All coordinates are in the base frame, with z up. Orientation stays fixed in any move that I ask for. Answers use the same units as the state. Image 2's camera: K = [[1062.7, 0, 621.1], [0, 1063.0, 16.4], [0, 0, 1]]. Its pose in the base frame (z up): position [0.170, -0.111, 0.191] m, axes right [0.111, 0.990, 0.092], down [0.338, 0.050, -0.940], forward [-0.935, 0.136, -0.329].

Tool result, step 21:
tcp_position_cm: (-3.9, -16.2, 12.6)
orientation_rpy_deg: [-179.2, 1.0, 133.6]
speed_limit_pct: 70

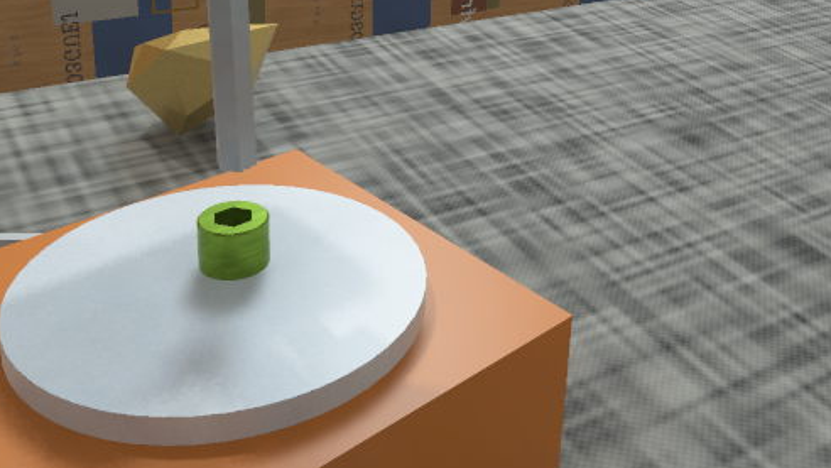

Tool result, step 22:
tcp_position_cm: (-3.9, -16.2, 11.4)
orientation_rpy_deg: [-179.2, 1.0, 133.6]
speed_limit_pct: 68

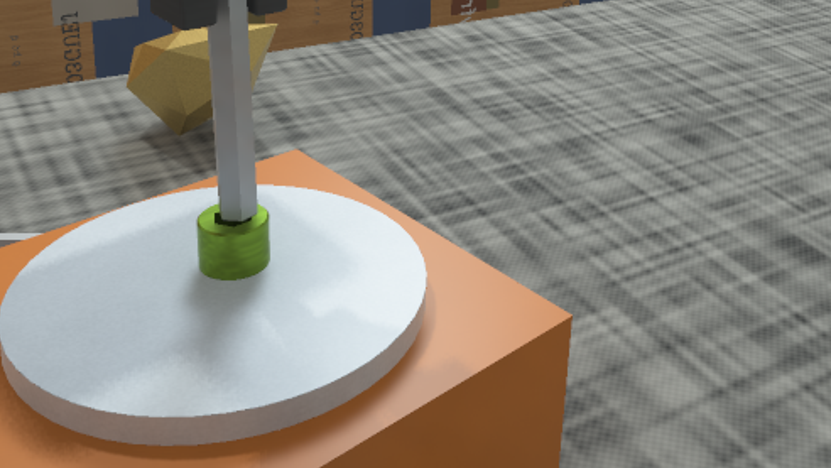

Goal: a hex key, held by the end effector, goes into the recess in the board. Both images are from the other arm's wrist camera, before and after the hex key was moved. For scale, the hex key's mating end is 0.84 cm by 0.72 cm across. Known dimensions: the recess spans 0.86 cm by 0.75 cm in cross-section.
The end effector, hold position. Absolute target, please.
(-3.9, -16.2, 11.4)
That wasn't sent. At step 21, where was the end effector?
(-3.9, -16.2, 12.6)
